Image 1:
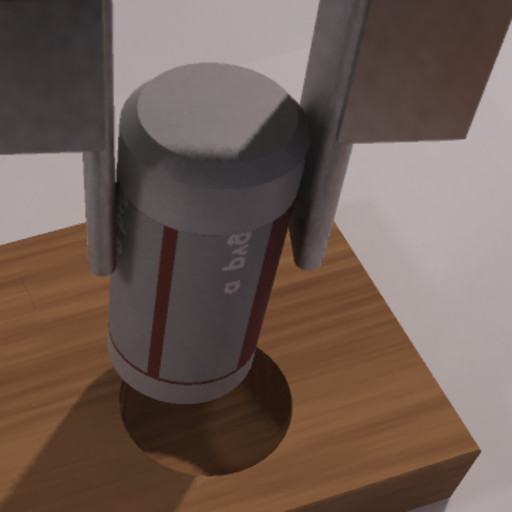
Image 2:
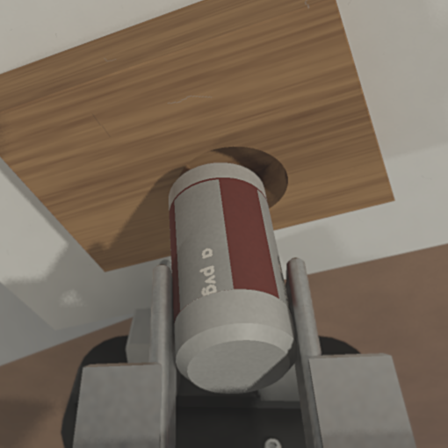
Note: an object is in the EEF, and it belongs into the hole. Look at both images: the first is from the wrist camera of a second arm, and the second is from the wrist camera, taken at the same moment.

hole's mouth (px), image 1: (205, 400)
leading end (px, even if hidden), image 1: (179, 353)
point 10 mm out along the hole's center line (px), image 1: (210, 364)
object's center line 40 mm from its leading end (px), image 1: (212, 141)
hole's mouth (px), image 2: (232, 184)
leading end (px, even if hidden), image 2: (215, 191)
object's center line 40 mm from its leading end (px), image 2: (235, 346)
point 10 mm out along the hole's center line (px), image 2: (235, 216)
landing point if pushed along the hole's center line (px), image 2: (214, 172)
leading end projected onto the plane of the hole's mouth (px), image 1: (177, 375)
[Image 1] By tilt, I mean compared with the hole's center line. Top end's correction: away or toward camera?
toward
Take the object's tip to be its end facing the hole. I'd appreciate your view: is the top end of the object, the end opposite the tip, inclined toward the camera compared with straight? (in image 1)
No
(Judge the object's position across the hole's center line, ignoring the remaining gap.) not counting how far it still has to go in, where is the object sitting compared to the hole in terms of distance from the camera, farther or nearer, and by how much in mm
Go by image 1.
farther, 4 mm
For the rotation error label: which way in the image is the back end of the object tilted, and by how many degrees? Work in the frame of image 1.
Right, 3°
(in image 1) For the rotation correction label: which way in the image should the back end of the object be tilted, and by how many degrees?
Left, 3°
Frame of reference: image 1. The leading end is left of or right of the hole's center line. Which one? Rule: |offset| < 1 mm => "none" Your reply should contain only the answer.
left
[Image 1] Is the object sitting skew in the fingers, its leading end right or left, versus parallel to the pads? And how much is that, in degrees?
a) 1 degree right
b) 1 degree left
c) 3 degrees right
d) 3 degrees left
d
